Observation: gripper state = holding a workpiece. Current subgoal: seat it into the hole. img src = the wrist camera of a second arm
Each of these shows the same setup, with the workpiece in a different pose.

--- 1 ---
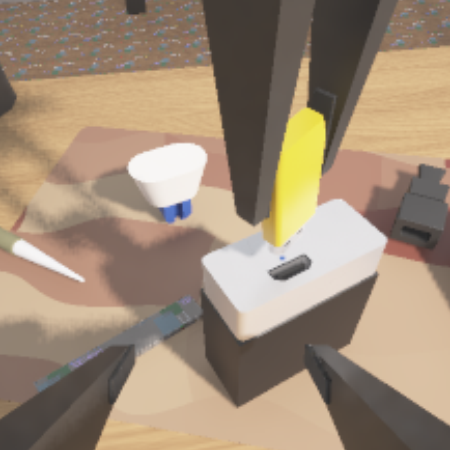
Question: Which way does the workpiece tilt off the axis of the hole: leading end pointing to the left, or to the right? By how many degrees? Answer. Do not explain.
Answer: 3 deg right

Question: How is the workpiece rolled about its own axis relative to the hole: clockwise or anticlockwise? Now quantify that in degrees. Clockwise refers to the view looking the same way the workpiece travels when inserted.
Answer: 15 deg anticlockwise

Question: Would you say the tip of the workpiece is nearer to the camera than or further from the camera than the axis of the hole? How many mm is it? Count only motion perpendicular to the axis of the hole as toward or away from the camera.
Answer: 2.5 mm further

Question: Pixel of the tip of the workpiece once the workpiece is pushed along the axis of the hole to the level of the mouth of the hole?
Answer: [284, 262]

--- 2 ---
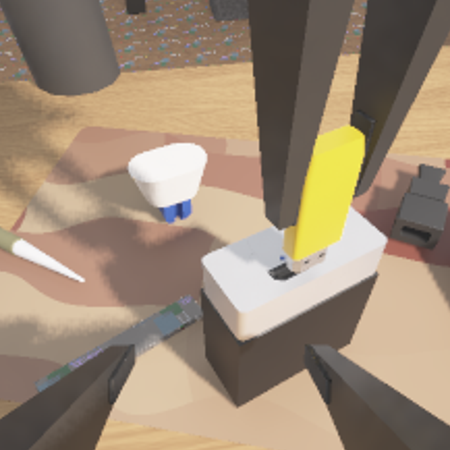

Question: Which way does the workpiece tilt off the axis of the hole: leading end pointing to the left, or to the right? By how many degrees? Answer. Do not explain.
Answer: 1 deg right

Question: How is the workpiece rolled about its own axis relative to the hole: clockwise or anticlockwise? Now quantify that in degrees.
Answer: 0 deg

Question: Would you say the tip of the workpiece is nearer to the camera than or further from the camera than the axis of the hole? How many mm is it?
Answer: 1.4 mm nearer

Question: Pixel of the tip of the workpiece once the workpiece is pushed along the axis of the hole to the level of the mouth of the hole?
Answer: [305, 274]

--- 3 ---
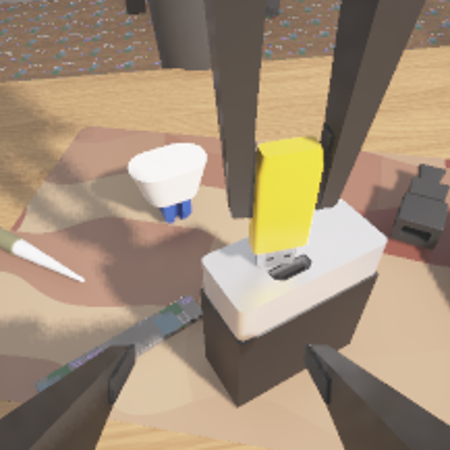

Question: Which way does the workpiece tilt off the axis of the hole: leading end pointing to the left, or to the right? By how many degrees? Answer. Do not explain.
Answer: 0 deg

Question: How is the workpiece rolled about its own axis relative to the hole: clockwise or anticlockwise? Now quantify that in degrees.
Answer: 17 deg clockwise

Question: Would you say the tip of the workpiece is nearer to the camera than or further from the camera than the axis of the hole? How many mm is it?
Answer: 1.7 mm further

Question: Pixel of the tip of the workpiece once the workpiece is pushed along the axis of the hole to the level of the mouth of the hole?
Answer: [275, 262]
